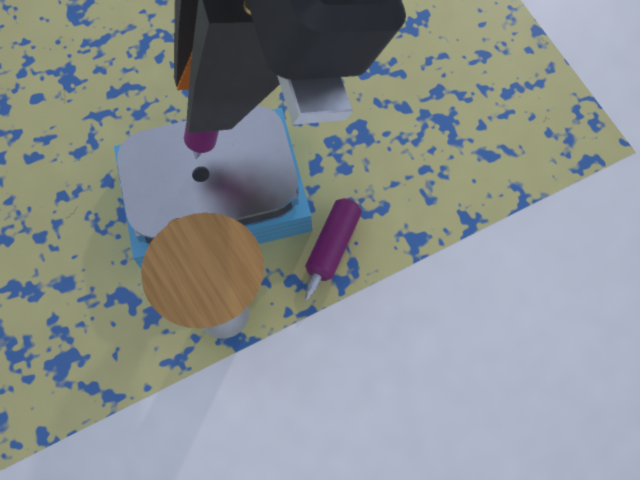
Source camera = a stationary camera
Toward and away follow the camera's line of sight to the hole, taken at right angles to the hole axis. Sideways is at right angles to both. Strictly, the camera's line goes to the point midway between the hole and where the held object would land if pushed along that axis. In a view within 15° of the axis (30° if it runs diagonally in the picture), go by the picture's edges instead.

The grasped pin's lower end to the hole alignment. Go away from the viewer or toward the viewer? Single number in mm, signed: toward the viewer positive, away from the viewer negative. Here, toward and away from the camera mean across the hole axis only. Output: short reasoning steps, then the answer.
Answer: Tip at (196, 158), hole at (200, 174)
Gap along the axis ≈ 4.5 mm
Pushed straight in, it lands at (197, 163)
Its miss has a component of 10.9 px away from the viewer
Scale that way ≈ 2.06 px/mm
Offset = 10.9 / 2.06 = 5.3 mm
Answer: 5.3
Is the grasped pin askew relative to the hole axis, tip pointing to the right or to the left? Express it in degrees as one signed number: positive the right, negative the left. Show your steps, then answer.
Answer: Tip at (196, 158)
10 mm back along its center line: (198, 145)
If it were straight, that would be at (192, 147)
The difference has a component of 7.1 px to the right
At about 2.42 px/mm, that's 7.1 / 2.42 = 2.9 mm
Its rear end leans asin(2.9 / 10) = 17° that way, so its tip points to the left
Answer: -17
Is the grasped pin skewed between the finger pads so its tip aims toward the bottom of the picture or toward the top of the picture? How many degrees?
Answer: down, 8°
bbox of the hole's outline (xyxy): [191, 166, 209, 182]
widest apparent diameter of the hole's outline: 18 px
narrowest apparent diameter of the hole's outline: 16 px
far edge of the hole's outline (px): (198, 166)
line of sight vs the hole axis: 28°
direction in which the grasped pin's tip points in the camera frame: [-0.25, 0.46, 0.85]
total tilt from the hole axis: 17°
